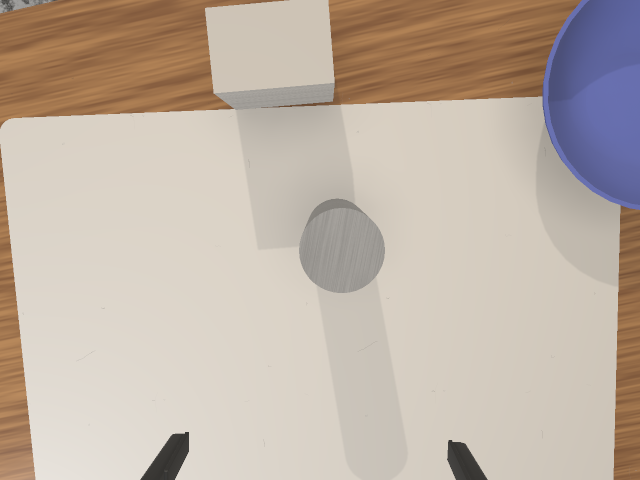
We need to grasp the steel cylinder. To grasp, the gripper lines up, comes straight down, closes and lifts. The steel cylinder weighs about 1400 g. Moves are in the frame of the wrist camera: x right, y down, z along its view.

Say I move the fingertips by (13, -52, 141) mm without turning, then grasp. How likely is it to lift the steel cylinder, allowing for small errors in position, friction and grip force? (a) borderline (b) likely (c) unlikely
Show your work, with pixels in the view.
Open fingertips: (277, 247) and (410, 251)
Their height above the table: 99 mm
Way in: clear.
The fingers overlap it by 20 mm from their tips.
Width at the pads: 43 mm
Once gripped, the pads press on it head-on.
Weight: about 1400 g
Center of mass: (339, 237), 2 mm horizontally from the middle of where it's gripped
The pads can hold that.
Answer: b

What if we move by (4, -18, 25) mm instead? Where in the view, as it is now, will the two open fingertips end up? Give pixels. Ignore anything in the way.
(219, 356) and (441, 362)

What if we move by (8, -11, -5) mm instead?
(214, 408) and (480, 416)

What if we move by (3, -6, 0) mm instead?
(201, 419) and (459, 427)

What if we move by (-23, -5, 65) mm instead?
(171, 367) and (351, 373)

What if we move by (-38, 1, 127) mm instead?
(174, 350) and (314, 354)

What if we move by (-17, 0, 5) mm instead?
(134, 435) and (383, 442)
